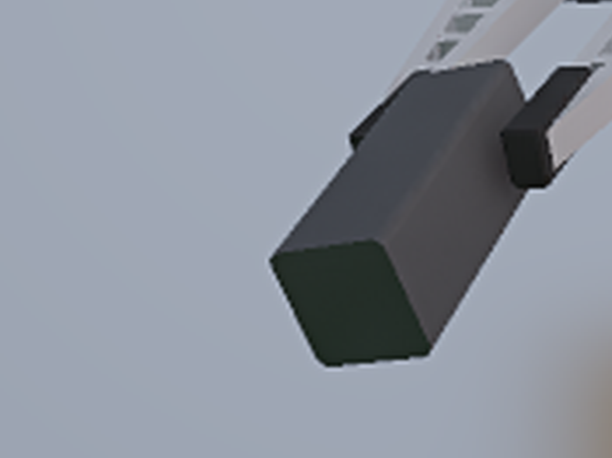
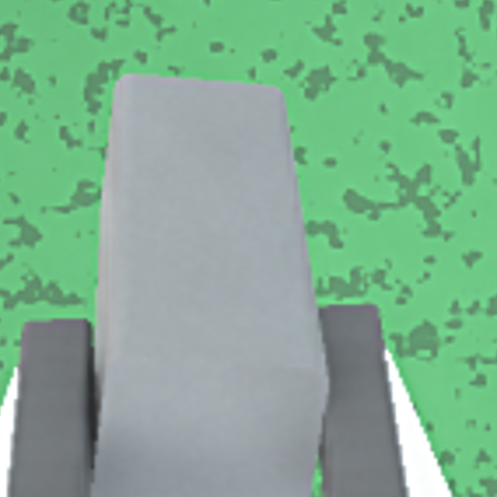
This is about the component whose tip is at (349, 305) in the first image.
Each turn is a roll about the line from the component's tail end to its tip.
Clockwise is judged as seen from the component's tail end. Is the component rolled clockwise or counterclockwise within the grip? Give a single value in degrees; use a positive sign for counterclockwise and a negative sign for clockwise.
-8.4
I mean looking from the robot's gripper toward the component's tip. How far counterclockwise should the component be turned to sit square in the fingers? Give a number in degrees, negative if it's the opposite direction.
8.4
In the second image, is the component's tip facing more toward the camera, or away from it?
Away
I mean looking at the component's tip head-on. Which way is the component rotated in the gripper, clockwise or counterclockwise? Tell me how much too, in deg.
Counterclockwise, 8.4°
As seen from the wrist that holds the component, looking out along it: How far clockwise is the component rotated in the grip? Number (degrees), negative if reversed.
8.4
